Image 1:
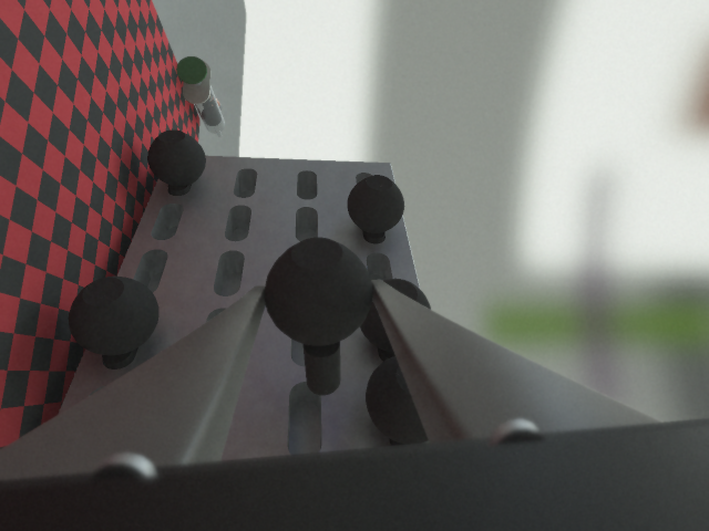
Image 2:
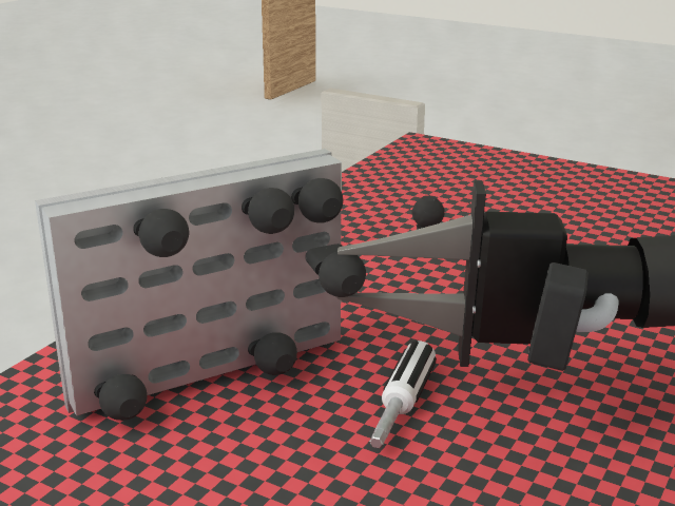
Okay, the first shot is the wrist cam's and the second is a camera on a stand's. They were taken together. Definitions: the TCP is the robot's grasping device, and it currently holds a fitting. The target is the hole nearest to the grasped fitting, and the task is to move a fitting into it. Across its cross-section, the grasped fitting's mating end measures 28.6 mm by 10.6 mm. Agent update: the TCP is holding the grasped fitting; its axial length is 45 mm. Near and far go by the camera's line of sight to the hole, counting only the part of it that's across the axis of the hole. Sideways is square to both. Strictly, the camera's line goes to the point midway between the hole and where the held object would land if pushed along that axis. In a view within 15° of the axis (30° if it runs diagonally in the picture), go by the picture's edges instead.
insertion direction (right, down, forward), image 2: [-0.49, -0.37, 0.79]
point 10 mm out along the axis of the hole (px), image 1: (305, 405)
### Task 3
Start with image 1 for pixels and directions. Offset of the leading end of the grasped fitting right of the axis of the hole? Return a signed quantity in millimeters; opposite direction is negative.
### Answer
5.2
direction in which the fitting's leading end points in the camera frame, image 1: [-0.02, 0.77, 0.64]
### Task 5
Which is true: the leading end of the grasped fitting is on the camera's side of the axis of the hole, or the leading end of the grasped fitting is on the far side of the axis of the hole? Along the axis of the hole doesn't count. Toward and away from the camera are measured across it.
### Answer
far side
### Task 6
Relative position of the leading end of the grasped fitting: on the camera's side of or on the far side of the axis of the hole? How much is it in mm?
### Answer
far side, 6.4 mm
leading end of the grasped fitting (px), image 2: (324, 252)
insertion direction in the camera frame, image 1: [-0.09, 0.70, 0.71]
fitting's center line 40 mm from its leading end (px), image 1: (317, 266)
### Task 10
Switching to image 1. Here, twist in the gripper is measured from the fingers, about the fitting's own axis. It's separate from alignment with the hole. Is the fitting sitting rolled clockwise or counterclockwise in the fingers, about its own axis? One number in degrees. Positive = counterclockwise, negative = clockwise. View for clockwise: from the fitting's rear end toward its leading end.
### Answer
0
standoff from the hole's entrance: 29.9 mm
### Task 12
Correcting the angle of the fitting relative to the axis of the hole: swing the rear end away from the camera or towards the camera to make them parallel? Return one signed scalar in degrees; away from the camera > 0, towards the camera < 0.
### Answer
-6
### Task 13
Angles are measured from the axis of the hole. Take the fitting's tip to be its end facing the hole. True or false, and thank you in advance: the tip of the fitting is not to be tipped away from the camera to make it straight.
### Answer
False
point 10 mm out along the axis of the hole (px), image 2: (318, 247)
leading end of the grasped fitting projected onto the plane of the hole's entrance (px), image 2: (303, 236)
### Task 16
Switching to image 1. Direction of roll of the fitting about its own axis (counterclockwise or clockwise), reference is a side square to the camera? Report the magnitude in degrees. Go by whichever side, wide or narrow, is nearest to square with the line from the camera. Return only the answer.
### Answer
0 degrees
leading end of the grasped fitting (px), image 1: (322, 359)
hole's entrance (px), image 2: (311, 242)
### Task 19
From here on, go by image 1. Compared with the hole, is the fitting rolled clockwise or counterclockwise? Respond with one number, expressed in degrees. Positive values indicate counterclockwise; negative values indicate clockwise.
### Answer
1
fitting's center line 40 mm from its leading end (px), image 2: (348, 281)
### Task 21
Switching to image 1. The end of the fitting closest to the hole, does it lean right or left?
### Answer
It leans right.
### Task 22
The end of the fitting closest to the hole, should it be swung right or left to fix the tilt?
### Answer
It should be swung left.
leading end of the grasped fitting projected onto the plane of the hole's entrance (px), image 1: (319, 402)
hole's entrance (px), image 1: (304, 418)
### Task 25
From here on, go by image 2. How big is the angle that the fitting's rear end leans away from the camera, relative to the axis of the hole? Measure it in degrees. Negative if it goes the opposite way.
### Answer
-2
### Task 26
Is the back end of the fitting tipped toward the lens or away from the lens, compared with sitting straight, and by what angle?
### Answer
Toward the lens, 2°
